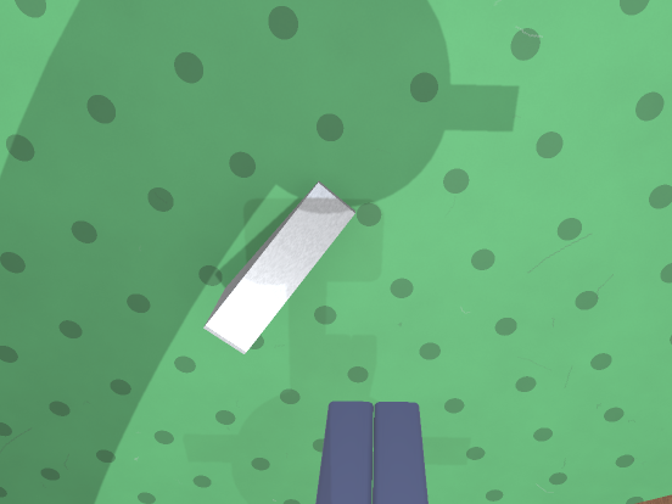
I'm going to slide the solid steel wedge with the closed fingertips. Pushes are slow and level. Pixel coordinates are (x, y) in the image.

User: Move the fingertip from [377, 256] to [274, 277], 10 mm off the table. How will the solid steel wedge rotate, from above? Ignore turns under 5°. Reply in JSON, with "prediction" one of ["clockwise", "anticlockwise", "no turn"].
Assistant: {"prediction": "anticlockwise"}
